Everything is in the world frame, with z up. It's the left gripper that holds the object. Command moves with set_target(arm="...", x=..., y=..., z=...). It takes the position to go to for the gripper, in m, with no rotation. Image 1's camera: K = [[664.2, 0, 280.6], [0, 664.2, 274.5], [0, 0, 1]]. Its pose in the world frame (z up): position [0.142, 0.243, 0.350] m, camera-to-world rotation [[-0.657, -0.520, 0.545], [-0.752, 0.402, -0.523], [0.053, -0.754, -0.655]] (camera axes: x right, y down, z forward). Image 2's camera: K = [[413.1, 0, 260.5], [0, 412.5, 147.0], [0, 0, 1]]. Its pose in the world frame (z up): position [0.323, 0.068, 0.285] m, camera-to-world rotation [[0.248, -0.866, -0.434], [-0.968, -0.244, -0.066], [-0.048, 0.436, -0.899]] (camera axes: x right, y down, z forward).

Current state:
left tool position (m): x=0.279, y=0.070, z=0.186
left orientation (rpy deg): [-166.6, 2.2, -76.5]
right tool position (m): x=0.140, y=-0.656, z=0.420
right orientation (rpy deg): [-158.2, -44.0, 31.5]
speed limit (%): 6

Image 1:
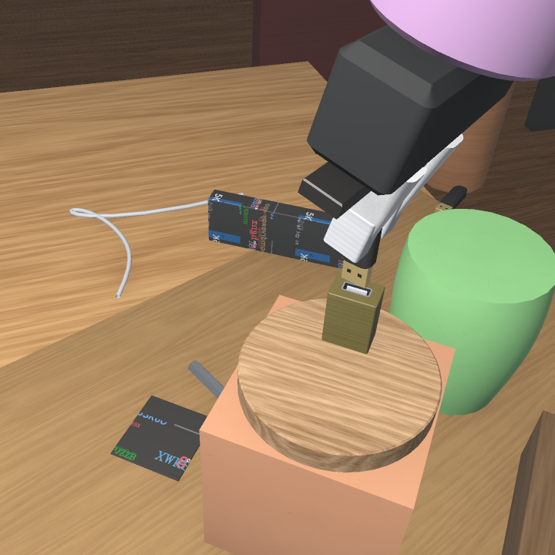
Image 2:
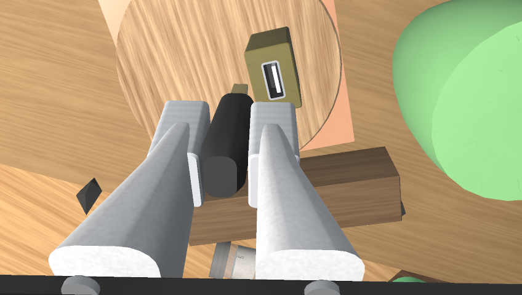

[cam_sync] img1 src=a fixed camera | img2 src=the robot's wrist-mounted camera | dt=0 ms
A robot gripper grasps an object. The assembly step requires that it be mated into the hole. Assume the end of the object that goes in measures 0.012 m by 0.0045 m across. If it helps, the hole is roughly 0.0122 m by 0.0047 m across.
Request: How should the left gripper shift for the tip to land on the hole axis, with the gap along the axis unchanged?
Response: set_target(arm="left", x=0.284, y=0.061, z=0.186)
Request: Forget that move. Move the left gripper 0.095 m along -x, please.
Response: set_target(arm="left", x=0.184, y=0.070, z=0.186)
